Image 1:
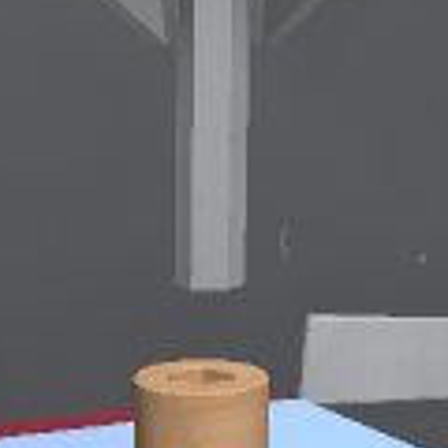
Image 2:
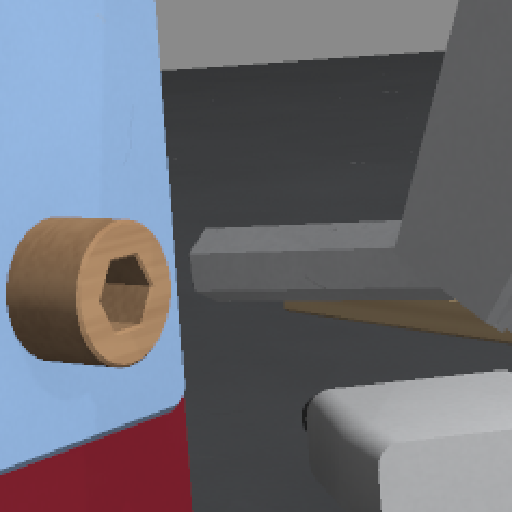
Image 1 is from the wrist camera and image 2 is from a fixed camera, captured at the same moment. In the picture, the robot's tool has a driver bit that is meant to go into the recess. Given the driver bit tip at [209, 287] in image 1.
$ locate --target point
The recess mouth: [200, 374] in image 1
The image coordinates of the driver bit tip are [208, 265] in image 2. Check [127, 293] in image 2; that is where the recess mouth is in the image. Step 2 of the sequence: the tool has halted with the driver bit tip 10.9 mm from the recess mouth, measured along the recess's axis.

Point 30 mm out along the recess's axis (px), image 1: [198, 117]
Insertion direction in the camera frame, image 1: [0.01, 1.00, 0.05]
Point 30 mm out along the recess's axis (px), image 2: [363, 309]
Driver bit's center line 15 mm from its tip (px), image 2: [327, 262]
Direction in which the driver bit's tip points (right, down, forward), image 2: [-0.76, 0.11, 0.64]
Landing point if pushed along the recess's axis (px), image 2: [127, 260]
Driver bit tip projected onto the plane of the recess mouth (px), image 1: [210, 381]
